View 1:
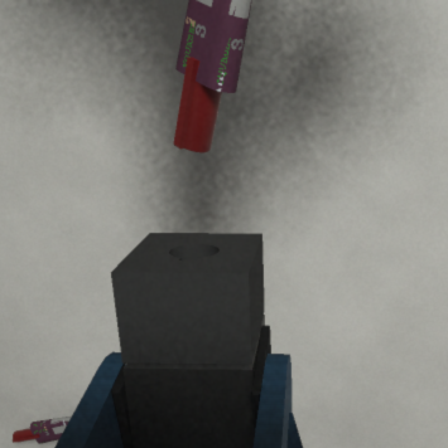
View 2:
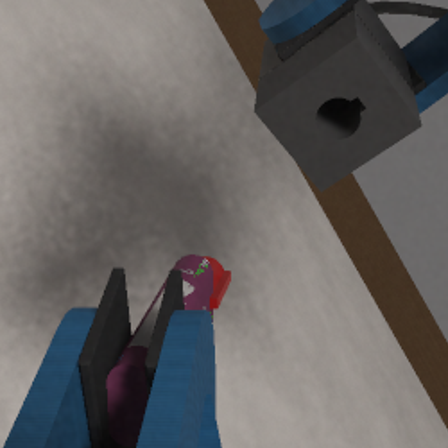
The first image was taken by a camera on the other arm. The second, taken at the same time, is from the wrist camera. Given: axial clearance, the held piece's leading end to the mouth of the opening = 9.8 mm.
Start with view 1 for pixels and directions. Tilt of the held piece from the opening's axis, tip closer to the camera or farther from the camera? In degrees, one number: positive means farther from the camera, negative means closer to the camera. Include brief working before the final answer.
If it were straight, the held piece would be seen about 83° from end-on
It's seen about 71° from end-on
Its back end leans 83 - 71 = 12° closer to the camera, so its tip points farther from the camera
=> 12
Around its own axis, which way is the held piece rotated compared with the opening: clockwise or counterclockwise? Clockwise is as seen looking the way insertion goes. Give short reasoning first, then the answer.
Across its tip, its midline runs from (178, 147) to (208, 145)
Matched to the opening, that would run from (189, 151) to (197, 140)
So it's rolled about 38° clockwise
=> clockwise
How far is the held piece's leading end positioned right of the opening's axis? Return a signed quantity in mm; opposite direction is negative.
0.9
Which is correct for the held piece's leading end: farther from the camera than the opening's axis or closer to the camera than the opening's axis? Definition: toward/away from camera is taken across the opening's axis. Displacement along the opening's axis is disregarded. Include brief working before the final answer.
View 1: tip at (193, 146), opening at (194, 250)
View 2: tip at (206, 274), opening at (338, 118)
Let g be the gap along the axis, d the offset away from view 1's camera, and s the offset to the right in view 1
s ≈ 0.9 mm
In view 1 it looks 17.2 mm out along the axis: 0.96 g + 0.28 d = 17.2
In view 2 it looks -20.3 mm across the axis (right is positive): -0.71 d - 0.71 s = -20.3
Solving: g = 9.8 mm, d = 27.7 mm
=> farther
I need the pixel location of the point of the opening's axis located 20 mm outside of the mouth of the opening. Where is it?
(182, 87)
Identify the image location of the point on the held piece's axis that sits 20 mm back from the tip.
(217, 17)
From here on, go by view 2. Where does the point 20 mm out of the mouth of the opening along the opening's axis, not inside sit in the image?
(341, 184)
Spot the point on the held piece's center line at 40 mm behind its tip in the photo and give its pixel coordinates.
(144, 378)
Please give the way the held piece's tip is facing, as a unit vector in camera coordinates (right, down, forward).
[0.05, -0.26, 0.96]
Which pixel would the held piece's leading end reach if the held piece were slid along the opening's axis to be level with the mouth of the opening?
(212, 239)
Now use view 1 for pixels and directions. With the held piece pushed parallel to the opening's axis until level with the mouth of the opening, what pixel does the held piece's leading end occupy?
(197, 204)
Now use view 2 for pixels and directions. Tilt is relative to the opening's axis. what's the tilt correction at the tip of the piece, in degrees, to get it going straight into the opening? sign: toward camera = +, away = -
+18°
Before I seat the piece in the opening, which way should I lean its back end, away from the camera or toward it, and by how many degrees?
Away from the camera, by 18 degrees.
